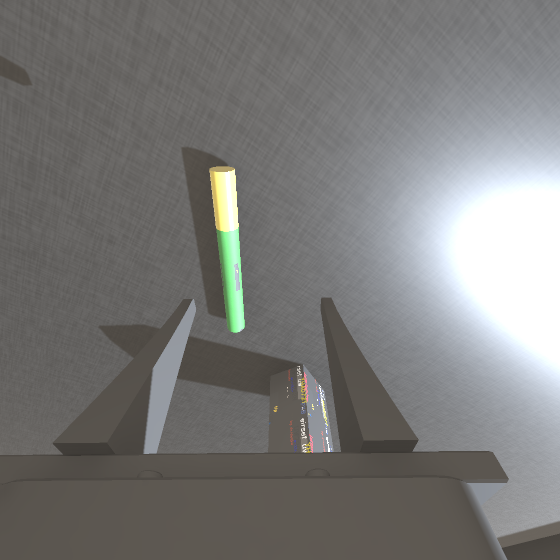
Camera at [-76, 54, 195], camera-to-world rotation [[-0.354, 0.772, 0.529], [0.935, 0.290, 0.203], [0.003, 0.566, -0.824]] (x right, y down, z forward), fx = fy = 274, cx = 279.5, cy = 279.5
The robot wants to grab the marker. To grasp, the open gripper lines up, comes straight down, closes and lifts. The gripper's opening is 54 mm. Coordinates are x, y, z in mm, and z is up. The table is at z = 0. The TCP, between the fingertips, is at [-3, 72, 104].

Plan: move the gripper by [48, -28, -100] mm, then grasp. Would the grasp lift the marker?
Yes.
